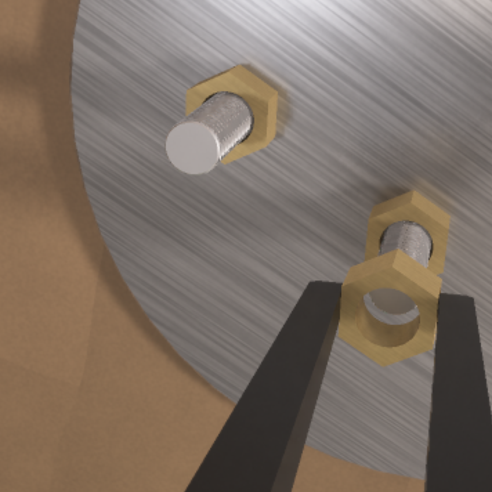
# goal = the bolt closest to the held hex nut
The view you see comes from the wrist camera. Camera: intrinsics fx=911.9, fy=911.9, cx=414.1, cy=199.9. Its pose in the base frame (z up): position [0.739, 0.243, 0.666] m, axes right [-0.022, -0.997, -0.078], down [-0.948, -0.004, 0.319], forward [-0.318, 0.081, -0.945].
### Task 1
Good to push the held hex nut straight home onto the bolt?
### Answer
Yes. It's lined up and straight, so push it straight on.

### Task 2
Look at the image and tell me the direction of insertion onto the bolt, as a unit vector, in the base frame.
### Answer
[0.00, 0.00, -1.00]

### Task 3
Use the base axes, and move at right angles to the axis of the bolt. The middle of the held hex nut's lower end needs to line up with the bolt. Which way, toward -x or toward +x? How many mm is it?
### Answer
0.0 mm

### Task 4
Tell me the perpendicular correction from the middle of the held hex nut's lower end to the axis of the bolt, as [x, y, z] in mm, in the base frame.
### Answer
[0.0, 0.0, 0.0]

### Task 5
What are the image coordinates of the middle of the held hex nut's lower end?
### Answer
[394, 296]

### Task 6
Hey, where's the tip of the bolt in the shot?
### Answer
[395, 291]

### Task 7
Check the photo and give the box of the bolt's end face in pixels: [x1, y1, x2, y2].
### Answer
[368, 266, 422, 315]

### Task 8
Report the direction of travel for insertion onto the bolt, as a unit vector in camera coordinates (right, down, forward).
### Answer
[0.08, -0.32, 0.94]

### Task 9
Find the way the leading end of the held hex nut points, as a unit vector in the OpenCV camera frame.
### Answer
[0.11, -0.32, 0.94]

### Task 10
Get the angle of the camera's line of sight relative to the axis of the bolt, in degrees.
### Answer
25°

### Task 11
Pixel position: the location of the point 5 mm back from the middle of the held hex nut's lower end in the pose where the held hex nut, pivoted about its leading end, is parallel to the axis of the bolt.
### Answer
[390, 312]

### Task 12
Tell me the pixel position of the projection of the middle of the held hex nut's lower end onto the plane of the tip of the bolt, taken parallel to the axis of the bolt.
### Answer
[395, 291]
